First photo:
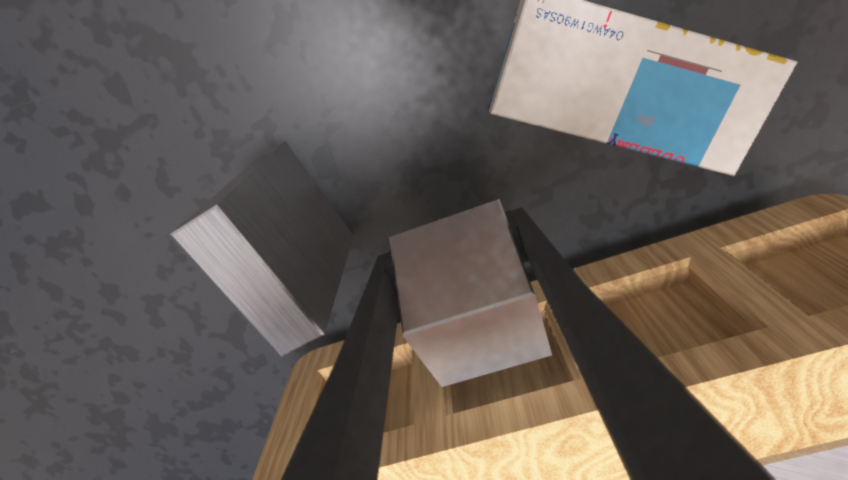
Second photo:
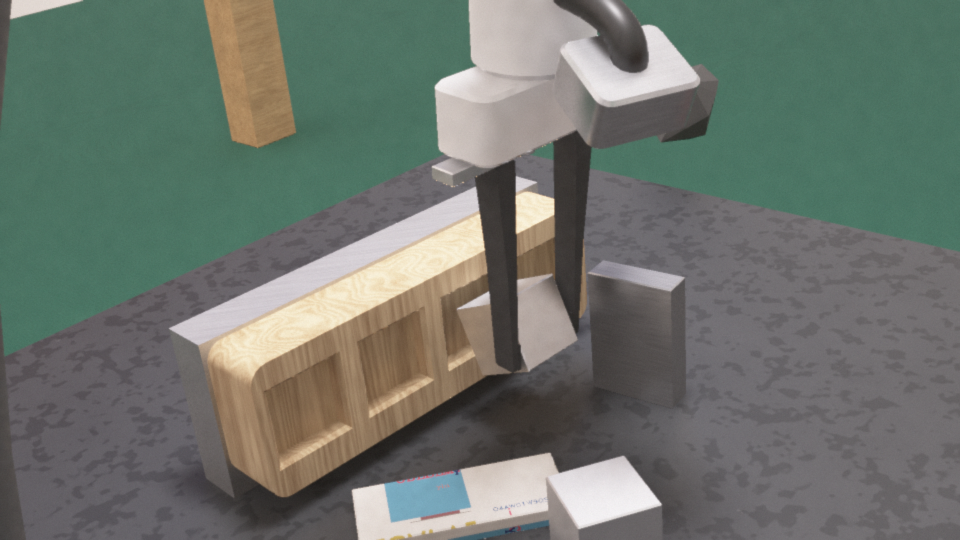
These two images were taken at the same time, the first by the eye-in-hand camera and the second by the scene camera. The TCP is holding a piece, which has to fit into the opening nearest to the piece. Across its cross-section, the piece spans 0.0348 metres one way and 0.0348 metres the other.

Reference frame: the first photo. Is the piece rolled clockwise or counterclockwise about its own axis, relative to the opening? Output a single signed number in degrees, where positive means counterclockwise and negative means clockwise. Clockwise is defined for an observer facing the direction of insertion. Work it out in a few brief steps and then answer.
Across its leading end, its midline runs from (435, 338) to (532, 308)
Matched to the opening, that would run from (435, 338) to (532, 308)
So it's rolled about 0°
Answer: 0
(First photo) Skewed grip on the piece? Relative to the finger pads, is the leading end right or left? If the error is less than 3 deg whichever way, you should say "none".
none
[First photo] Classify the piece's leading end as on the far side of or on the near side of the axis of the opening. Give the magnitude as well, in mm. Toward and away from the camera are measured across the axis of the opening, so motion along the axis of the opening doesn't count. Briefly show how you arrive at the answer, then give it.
The first photo: leading end at (483, 323), opening at (500, 352)
The second photo: leading end at (493, 328), opening at (474, 318)
Let g be the gap along the axis, d the offset away from the first photo's camera, and s the offset to the right in the first photo
s ≈ -2.0 mm
In the first photo it looks 10.5 mm out along the axis: 0.77 g + 0.63 d + 0.01 s = 10.5
In the second photo it looks 0.8 mm across the axis (down is positive): 0.71 d + 0.7 s = 0.8
Solving: g = 11.1 mm, d = 3.1 mm
Answer: Far side, 3.1 mm
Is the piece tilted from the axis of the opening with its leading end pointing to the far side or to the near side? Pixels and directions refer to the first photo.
Far side
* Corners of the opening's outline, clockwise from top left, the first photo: (444, 334), (542, 305), (572, 375), (450, 409)
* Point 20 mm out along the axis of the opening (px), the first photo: (482, 305)
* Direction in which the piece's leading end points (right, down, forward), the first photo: [0.32, 0.59, 0.74]
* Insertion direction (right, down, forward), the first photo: [0.35, 0.84, 0.41]
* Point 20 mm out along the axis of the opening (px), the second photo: (503, 330)
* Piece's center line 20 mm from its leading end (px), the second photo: (519, 324)
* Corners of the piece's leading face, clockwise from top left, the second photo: (457, 310), (505, 283), (529, 345), (482, 373)
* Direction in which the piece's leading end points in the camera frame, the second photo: [-0.61, 0.12, 0.79]
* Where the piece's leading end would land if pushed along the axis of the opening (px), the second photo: (478, 321)
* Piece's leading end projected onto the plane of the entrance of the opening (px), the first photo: (492, 349)
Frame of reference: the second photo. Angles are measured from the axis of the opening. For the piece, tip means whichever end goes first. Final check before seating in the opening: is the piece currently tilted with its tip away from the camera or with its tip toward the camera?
It is tilted with its tip 15° away from the camera.
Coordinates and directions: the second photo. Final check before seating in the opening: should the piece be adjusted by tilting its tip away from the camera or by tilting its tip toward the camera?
It should be adjusted by tilting its tip 15° toward the camera.
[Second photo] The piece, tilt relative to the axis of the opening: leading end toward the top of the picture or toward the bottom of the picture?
Down
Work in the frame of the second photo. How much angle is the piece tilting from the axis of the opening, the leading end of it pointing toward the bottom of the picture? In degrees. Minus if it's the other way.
+18
